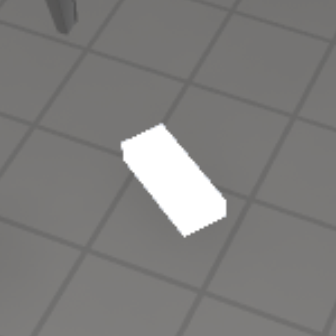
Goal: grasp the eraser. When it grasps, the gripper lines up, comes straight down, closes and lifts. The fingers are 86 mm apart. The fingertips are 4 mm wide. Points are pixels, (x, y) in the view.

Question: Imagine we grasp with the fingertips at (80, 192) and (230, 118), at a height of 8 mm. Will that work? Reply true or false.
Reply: true
